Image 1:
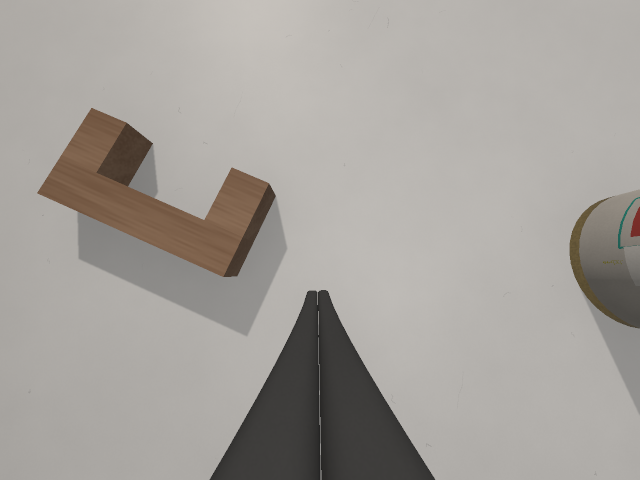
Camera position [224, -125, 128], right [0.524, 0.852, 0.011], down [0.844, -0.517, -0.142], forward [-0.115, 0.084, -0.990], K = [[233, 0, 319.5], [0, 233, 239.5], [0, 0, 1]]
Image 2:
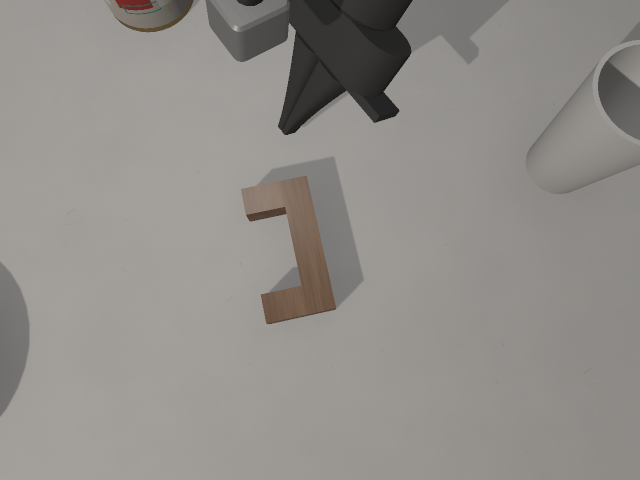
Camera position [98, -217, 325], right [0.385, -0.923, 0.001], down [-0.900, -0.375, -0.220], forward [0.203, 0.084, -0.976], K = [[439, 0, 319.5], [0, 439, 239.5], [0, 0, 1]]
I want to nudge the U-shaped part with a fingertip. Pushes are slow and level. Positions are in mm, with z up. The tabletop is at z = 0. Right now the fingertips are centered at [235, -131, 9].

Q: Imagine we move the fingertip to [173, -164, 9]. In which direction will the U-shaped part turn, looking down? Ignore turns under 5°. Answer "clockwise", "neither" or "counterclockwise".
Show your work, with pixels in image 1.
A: The push goes from [317, 299] to [200, 226].
In image 1, it goes mostly left.
The center of mass is at [161, 203].
The push's line passes through the center of mass.
Pushing left, through the center of mass, slides it with almost no turn.
Answer: neither

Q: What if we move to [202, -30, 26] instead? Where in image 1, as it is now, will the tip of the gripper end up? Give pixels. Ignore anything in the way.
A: [460, 127]
